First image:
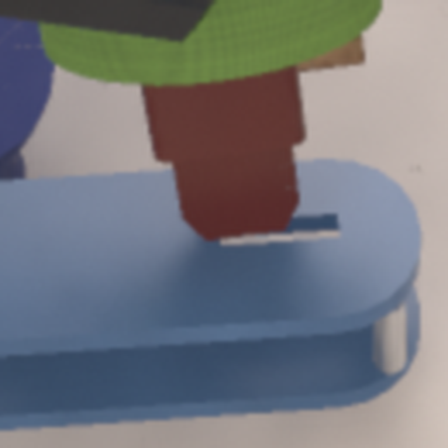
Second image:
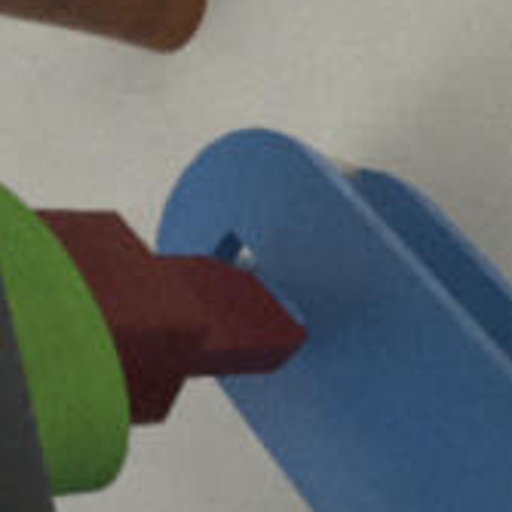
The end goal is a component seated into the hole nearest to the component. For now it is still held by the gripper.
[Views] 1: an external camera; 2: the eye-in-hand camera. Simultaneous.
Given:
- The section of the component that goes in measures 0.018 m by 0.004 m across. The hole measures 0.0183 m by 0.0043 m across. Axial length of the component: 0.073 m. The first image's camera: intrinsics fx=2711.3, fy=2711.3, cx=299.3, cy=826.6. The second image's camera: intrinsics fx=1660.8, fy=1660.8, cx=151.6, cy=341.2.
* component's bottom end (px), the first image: (244,230)
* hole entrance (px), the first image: (278,229)
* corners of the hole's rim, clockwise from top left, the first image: (218,221), (337,213), (339,237), (219,245)
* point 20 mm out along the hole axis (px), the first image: (272,150)
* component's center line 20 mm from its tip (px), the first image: (228,129)
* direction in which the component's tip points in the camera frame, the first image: [0.10, 0.56, 0.82]
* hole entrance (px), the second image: (256,286)
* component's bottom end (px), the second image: (275,311)
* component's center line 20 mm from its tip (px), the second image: (148,315)
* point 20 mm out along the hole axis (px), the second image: (143,254)
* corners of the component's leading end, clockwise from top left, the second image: (252,272), (308,333), (299,350), (243,290)
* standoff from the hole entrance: 0.7 mm
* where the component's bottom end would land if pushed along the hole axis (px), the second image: (279,312)
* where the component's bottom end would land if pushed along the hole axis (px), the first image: (244,232)

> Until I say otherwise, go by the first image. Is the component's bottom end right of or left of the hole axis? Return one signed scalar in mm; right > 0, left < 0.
-5.3

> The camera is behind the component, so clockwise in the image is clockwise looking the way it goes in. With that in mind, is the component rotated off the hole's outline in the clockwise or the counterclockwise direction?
It's rotated off in the counterclockwise direction.

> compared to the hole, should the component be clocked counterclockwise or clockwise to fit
clockwise

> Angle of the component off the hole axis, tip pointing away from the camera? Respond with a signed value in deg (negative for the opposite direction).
-13
